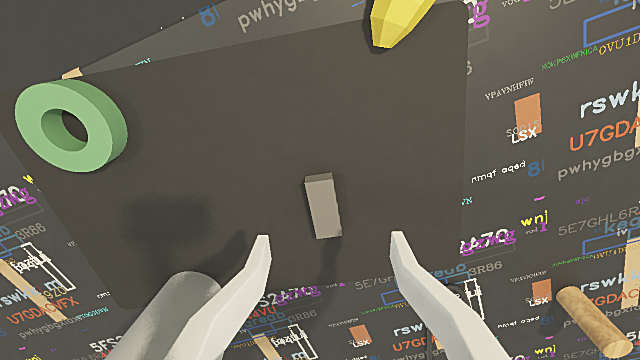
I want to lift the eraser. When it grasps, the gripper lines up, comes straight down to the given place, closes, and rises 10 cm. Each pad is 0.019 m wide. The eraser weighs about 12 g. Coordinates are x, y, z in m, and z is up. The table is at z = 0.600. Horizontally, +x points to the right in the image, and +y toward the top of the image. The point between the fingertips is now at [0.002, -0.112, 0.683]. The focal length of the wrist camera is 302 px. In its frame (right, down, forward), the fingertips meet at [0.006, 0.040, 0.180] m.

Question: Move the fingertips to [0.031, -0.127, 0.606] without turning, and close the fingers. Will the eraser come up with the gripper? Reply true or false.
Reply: false

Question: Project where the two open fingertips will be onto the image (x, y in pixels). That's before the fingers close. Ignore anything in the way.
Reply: [319, 202] and [405, 200]

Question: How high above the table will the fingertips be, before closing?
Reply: 0.006 m

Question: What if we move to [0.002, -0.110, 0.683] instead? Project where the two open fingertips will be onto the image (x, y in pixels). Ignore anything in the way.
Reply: [269, 244] and [391, 241]

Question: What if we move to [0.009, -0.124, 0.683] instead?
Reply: [284, 263] and [401, 260]

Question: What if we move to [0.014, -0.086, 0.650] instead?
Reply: [293, 183] and [403, 180]

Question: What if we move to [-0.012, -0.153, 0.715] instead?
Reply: [242, 341] and [370, 339]

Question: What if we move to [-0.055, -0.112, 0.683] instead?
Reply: [176, 247] and [295, 244]

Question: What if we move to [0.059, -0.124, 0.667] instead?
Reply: [360, 246] and [470, 243]

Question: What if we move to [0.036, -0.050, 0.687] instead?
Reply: [328, 152] and [477, 148]
